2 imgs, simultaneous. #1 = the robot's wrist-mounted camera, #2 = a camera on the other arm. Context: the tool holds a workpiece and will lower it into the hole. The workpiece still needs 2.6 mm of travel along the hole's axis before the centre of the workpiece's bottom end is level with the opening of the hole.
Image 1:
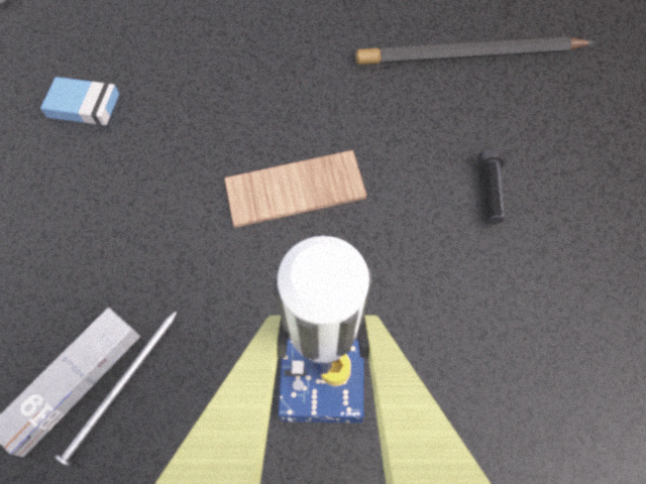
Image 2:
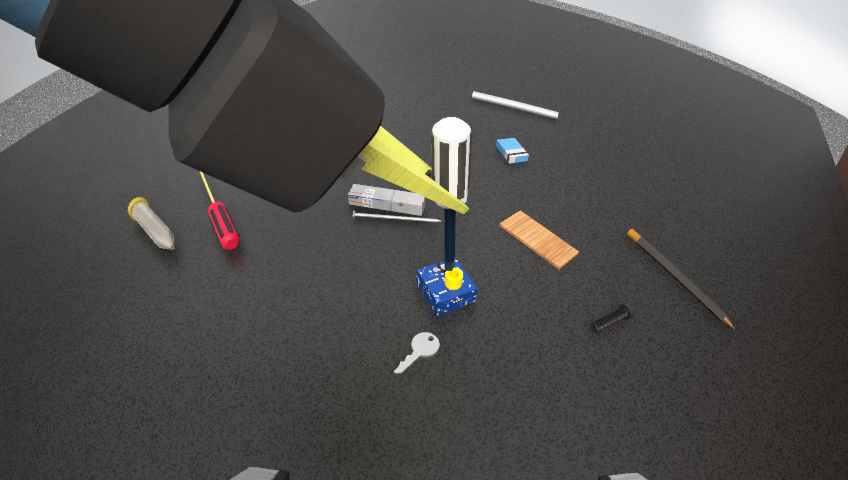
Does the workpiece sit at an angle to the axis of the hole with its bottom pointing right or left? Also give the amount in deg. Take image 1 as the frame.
left, 2°

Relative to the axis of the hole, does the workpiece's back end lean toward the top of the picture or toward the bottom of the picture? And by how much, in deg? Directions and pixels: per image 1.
down, 5°

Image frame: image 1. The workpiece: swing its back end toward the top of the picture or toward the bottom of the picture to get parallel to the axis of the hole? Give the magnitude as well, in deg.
up, 5°

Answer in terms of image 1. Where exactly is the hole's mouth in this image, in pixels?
(334, 365)

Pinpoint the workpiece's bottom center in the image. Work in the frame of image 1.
(323, 367)

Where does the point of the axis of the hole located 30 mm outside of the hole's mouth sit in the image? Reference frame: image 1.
(333, 343)

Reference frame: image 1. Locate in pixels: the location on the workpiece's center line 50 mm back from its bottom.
(323, 340)

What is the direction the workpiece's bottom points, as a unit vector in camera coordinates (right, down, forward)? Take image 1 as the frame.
[0.00, 0.36, 0.93]

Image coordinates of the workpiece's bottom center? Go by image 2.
(449, 268)

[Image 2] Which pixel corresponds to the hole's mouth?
(454, 274)

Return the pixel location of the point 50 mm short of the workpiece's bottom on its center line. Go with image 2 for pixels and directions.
(450, 216)

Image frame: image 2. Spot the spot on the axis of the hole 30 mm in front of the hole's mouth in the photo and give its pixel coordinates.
(457, 242)

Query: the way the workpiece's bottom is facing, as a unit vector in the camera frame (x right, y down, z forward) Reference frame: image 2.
[0.01, 0.67, 0.74]

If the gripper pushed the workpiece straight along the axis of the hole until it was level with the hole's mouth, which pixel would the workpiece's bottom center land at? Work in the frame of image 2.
(449, 270)

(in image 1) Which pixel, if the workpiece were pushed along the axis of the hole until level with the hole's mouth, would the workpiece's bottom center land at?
(323, 368)

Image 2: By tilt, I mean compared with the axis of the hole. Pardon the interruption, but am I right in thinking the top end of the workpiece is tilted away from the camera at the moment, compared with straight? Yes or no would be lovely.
No
